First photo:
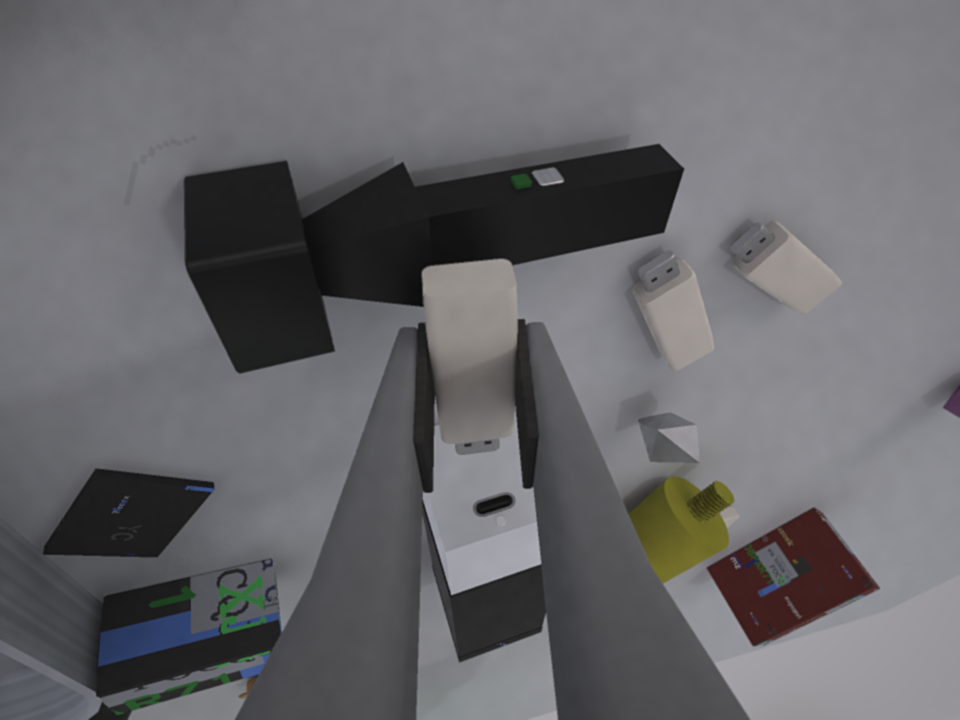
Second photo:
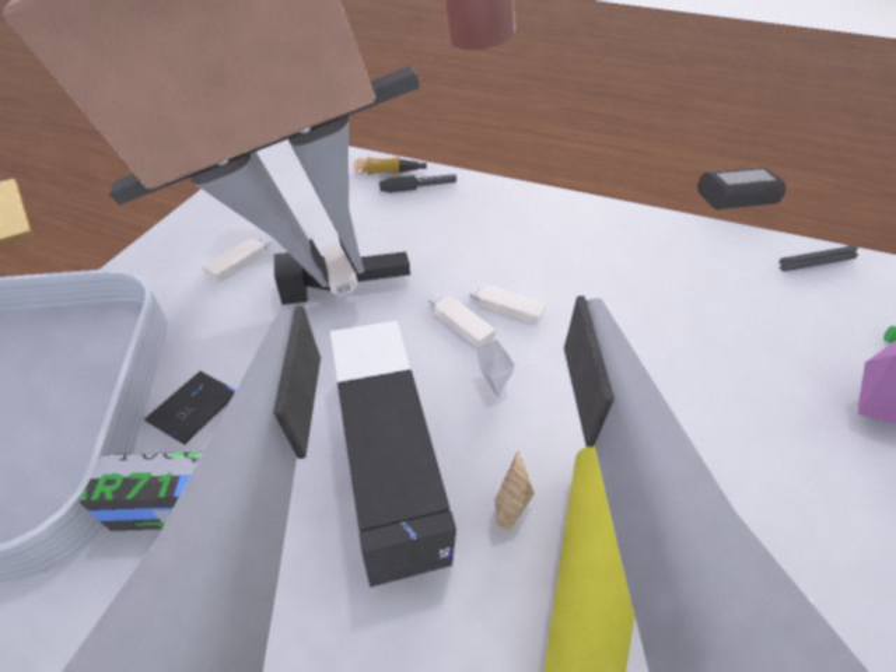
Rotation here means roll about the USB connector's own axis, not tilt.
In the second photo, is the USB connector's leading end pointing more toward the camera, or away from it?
toward
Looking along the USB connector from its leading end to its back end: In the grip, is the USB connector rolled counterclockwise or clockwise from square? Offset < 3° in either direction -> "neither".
clockwise
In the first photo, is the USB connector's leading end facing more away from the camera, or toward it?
away
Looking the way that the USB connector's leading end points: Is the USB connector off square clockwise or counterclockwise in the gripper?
counterclockwise
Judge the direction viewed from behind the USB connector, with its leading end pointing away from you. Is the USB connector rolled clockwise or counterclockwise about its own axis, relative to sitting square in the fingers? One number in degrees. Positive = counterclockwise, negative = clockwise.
+5
